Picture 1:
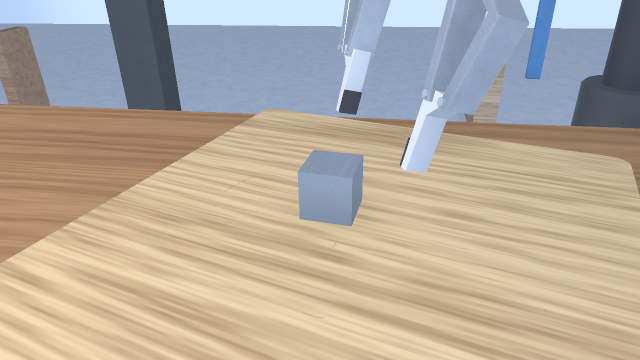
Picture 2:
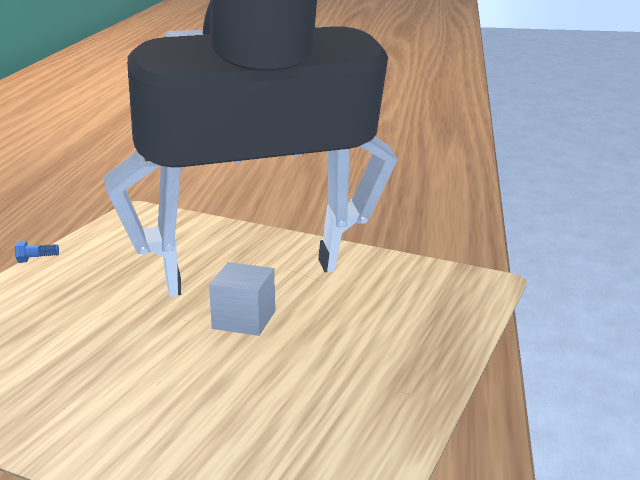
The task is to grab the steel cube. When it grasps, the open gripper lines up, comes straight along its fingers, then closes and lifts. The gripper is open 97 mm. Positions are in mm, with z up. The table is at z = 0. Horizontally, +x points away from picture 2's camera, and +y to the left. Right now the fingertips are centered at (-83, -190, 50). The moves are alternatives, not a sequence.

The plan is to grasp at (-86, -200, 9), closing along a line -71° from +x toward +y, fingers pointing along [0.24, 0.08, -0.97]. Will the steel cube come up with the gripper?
No

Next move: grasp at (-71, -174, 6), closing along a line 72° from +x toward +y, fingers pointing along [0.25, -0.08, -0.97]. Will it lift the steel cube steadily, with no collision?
Yes.

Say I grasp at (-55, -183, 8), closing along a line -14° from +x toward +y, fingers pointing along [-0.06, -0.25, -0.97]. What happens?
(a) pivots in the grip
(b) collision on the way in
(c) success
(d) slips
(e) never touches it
c

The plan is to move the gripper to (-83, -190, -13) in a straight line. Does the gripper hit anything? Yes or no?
Yes

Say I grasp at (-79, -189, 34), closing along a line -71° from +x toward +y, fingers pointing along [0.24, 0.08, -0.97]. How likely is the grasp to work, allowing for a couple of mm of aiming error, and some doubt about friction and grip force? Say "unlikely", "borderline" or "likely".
unlikely

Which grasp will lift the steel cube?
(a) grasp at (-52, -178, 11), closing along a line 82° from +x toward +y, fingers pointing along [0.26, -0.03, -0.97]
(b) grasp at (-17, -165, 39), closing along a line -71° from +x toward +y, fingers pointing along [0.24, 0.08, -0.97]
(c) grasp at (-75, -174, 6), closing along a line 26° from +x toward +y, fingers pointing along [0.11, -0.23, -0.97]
(a)

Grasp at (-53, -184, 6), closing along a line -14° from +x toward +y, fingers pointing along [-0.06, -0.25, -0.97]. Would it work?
Yes

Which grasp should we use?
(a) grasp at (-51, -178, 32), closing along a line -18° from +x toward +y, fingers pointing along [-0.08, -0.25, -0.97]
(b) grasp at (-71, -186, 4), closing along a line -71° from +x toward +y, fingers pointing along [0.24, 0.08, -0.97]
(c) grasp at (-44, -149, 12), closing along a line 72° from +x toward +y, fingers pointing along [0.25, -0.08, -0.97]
(a)

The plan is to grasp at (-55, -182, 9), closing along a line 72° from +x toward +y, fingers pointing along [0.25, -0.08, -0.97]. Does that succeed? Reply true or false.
true

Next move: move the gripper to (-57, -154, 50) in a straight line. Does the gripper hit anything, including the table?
No
